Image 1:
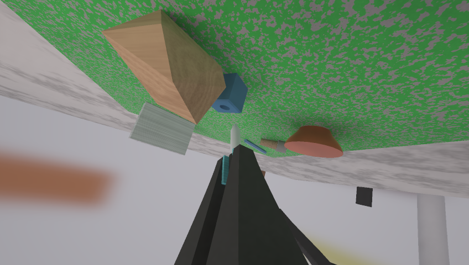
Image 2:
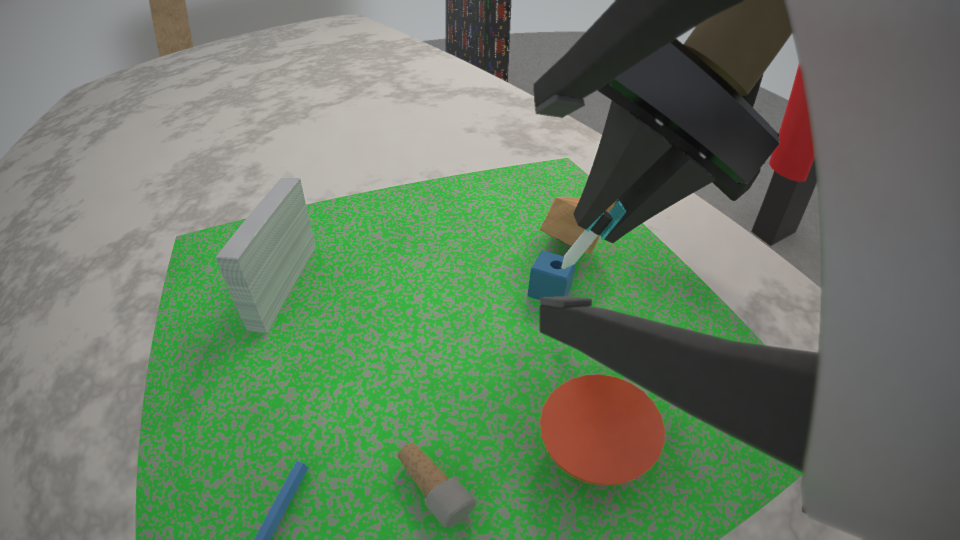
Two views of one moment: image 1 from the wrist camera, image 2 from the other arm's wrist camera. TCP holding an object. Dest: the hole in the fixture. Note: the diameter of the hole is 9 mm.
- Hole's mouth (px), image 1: [224, 107]
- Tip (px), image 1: [235, 124]
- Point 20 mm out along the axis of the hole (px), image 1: [217, 129]
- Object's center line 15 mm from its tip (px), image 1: [235, 138]
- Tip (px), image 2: [562, 268]
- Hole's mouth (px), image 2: [556, 264]
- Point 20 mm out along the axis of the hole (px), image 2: [560, 240]
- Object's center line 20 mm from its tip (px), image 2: [581, 244]
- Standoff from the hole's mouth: 9.3 mm
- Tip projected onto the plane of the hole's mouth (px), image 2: [560, 279]
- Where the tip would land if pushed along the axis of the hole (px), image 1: [238, 114]

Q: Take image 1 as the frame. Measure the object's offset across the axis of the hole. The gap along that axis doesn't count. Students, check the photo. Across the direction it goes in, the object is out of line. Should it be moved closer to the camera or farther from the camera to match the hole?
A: Closer

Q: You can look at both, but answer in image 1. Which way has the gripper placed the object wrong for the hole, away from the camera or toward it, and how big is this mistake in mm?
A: Away from the camera, 6.6 mm.

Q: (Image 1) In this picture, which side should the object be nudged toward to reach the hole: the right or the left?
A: It should be nudged toward the left.

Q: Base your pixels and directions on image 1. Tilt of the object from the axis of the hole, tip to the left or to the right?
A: Left

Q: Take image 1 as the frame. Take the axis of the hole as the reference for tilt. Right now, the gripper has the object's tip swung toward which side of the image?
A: Left

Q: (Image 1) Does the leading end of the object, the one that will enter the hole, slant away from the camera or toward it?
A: away
